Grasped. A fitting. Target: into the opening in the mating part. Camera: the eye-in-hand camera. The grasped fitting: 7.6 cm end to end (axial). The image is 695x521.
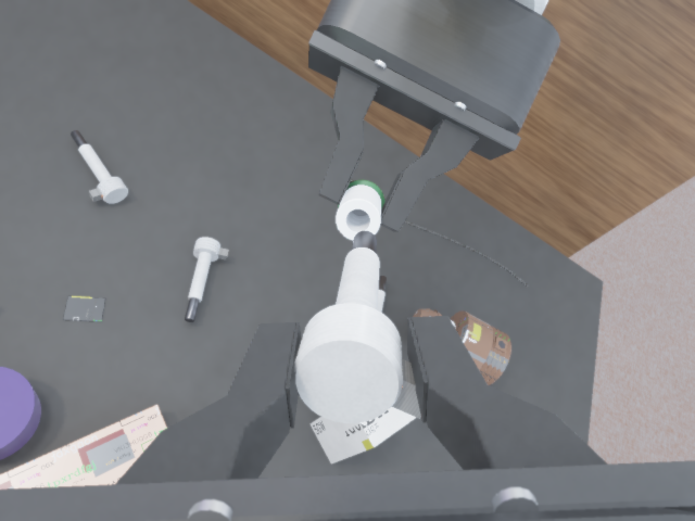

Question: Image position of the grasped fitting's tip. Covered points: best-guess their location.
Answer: (365, 241)

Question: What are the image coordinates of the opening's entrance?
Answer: (358, 220)

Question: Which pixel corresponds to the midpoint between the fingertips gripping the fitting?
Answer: (354, 337)

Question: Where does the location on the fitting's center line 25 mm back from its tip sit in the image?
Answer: (361, 271)

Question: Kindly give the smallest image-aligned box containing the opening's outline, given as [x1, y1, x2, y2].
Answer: [345, 208, 370, 232]

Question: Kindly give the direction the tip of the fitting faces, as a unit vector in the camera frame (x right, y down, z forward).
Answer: [0.08, -0.40, 0.91]

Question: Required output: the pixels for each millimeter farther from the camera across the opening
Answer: 2.5

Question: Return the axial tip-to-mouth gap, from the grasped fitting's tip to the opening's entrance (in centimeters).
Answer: 1.37

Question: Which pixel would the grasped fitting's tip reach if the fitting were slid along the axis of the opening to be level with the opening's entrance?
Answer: (366, 227)

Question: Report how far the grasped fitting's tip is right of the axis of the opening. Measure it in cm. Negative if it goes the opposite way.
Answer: 0.36

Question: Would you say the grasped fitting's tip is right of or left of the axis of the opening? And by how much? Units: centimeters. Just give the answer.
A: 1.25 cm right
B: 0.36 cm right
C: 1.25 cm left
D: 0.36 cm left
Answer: B

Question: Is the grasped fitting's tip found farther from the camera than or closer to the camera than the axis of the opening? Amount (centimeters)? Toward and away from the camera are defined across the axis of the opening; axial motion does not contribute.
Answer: 0.22 cm farther

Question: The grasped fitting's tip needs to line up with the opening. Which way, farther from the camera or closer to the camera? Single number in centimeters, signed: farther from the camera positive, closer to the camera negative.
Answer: -0.22
